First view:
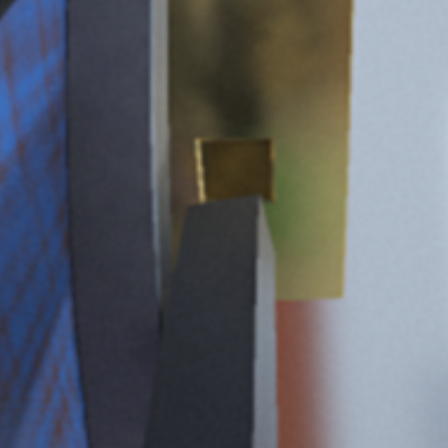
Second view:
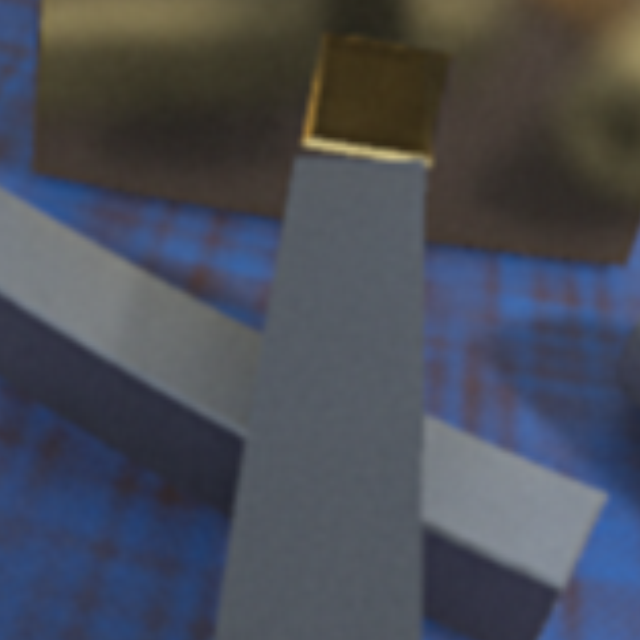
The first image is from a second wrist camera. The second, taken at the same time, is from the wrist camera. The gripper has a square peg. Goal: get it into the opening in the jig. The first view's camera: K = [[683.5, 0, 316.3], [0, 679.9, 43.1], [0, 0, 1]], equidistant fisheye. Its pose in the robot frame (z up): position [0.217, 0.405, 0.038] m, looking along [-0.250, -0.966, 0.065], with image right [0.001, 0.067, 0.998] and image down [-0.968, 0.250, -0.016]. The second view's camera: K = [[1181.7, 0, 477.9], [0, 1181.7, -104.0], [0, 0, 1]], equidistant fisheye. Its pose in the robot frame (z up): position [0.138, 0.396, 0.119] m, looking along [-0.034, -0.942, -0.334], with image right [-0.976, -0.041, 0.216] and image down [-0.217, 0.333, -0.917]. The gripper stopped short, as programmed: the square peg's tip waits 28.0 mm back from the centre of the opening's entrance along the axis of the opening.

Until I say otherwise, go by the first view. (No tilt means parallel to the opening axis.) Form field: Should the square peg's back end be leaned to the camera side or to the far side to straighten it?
The back end should be leaned 2° to the far side.
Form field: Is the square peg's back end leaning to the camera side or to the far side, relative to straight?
The back end leans 2° to the camera side.
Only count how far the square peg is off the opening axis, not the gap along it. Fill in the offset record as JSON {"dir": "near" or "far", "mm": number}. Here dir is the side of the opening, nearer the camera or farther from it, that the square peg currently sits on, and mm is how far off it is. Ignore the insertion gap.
{"dir": "near", "mm": 2}
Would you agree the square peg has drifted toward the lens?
Yes
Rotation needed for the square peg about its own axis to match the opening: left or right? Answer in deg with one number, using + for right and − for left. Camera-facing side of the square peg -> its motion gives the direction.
+10
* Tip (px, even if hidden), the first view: (231, 227)
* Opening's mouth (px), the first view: (236, 172)
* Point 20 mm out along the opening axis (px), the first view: (233, 215)
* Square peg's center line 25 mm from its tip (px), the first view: (225, 297)
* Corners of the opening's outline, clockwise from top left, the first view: (198, 142), (271, 141), (272, 201), (203, 201)
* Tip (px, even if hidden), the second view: (361, 206)
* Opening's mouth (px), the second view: (379, 100)
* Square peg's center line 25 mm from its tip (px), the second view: (350, 333)
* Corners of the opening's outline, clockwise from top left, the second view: (327, 36), (452, 57), (427, 160), (308, 141)
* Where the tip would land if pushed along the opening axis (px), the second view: (364, 98)
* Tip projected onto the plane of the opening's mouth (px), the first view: (236, 165)
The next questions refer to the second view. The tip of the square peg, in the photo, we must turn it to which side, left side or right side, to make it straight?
left
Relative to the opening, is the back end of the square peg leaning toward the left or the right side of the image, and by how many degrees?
Toward the left side, 2 degrees
